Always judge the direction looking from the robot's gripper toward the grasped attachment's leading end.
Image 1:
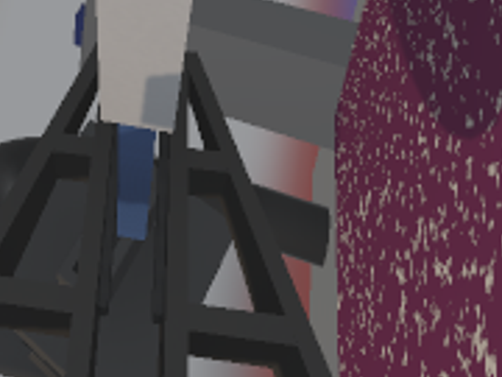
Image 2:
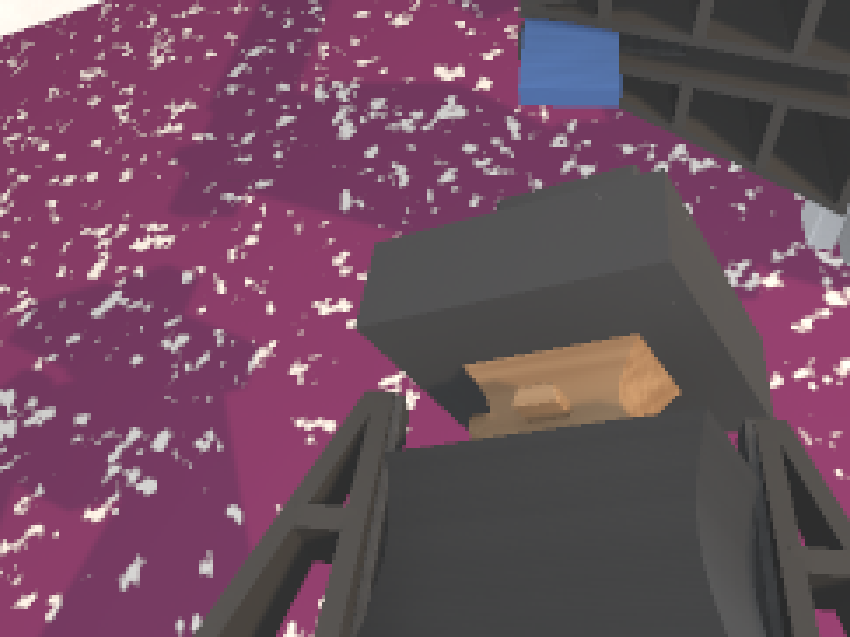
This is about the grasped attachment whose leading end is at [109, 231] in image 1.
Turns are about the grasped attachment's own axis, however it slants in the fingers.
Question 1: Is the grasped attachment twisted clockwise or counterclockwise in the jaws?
Counterclockwise
